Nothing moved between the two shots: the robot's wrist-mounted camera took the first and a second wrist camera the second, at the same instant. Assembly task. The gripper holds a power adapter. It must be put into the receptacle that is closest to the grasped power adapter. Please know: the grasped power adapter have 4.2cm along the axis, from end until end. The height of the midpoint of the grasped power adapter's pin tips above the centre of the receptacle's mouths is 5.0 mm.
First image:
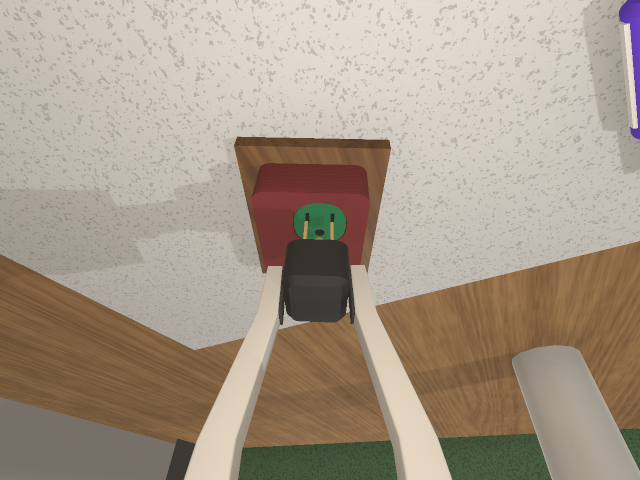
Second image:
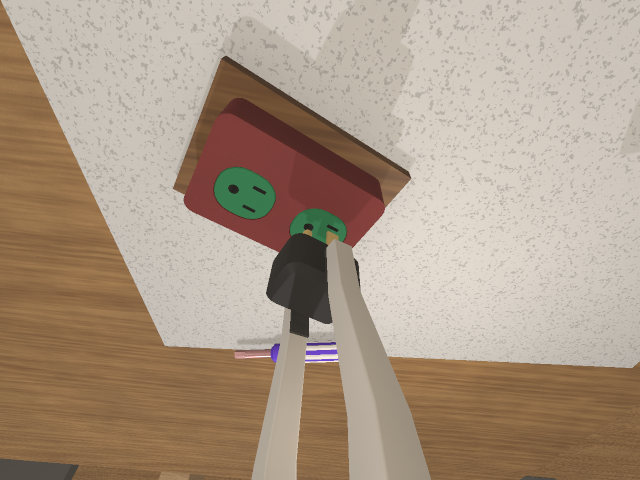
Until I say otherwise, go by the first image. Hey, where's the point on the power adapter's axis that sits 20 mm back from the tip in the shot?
(317, 263)
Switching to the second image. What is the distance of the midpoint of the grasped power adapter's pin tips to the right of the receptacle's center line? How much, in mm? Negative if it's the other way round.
-0.1
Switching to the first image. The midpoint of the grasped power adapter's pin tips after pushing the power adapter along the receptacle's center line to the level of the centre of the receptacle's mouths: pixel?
(319, 225)
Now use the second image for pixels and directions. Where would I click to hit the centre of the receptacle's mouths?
(318, 232)
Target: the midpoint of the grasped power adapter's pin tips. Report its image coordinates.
(317, 237)
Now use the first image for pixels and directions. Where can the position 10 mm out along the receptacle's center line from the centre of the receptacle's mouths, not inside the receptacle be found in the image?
(319, 239)
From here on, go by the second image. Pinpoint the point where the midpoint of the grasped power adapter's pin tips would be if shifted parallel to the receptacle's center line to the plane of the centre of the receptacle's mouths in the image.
(317, 231)
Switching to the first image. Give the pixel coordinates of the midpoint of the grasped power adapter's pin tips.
(319, 232)
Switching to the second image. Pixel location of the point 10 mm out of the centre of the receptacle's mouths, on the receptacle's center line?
(317, 244)
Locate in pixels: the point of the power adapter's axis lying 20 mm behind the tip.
(315, 263)
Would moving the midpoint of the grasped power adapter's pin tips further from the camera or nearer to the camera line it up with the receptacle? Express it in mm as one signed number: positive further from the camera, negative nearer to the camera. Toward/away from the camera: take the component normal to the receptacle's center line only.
0.2
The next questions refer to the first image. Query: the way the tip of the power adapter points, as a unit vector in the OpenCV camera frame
[0.04, -0.75, 0.66]
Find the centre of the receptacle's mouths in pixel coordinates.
(319, 224)
